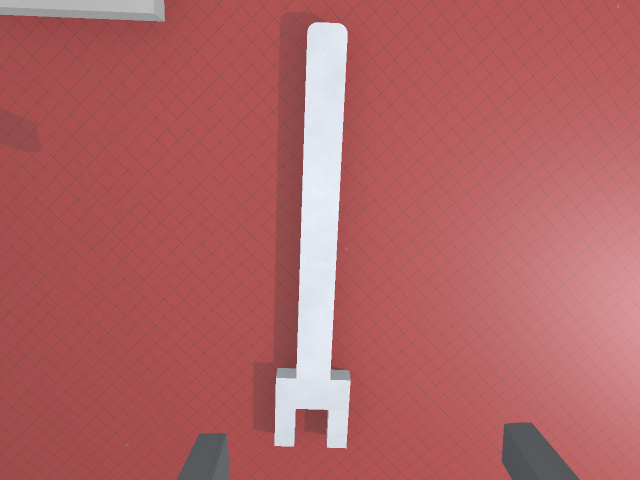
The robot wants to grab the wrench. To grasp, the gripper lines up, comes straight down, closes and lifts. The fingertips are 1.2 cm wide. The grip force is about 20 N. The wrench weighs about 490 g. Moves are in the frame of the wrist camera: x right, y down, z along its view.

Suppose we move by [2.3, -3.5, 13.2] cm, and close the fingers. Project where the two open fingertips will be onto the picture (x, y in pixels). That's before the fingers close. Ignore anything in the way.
[317, 279] and [447, 274]

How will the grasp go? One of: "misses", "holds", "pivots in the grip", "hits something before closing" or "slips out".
hits something before closing

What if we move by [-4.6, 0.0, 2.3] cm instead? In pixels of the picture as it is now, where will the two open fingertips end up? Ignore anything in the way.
[98, 417] and [326, 409]

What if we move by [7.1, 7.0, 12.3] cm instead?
[406, 474] and [541, 470]

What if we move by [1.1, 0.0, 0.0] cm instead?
[269, 451] and [543, 442]

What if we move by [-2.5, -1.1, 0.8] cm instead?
[146, 399] and [403, 390]

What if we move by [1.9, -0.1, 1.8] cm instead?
[302, 421] and [539, 413]

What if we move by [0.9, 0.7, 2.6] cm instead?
[272, 436] and [497, 428]
